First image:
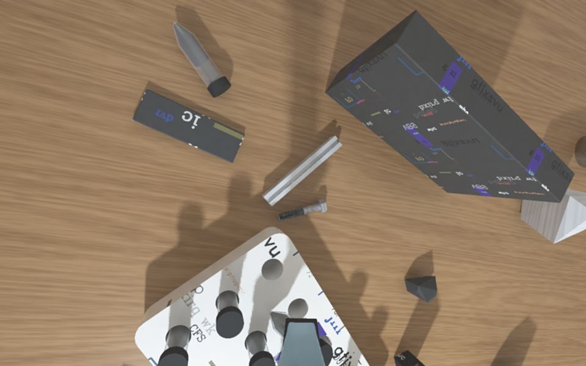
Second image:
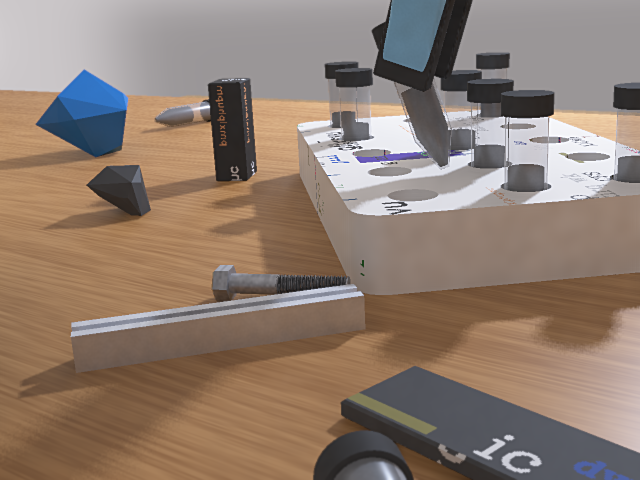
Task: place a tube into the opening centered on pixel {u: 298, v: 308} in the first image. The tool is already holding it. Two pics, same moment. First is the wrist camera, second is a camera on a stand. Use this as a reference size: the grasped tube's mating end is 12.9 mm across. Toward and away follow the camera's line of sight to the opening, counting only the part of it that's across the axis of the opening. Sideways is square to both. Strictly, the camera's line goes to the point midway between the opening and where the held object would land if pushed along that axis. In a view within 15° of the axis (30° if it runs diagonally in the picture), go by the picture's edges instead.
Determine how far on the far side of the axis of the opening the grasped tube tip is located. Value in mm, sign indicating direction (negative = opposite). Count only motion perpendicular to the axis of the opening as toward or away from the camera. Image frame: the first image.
-9.6
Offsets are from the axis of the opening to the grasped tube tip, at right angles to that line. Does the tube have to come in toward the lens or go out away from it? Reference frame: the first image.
out
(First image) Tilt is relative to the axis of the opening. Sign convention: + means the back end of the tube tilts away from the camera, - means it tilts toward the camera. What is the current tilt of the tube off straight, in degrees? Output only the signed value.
+13.9
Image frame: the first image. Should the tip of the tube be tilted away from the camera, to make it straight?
Yes
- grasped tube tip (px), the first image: [271, 313]
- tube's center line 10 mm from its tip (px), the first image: [279, 320]
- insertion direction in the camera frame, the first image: [-0.28, -0.04, 0.96]
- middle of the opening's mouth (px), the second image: [389, 171]
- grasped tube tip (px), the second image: [444, 168]
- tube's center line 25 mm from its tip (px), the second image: [419, 96]
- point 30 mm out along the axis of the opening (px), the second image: [387, 83]
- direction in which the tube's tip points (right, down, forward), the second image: [0.34, 0.94, 0.05]
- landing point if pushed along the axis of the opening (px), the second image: [444, 174]
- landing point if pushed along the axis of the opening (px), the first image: [270, 311]
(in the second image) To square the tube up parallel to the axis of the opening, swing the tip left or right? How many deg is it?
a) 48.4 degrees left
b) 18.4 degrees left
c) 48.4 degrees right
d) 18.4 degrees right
b
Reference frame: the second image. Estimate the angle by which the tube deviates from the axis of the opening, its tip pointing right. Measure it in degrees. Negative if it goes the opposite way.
18.4
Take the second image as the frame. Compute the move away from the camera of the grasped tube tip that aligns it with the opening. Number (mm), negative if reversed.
7.3
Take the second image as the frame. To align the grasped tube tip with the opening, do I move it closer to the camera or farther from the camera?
farther
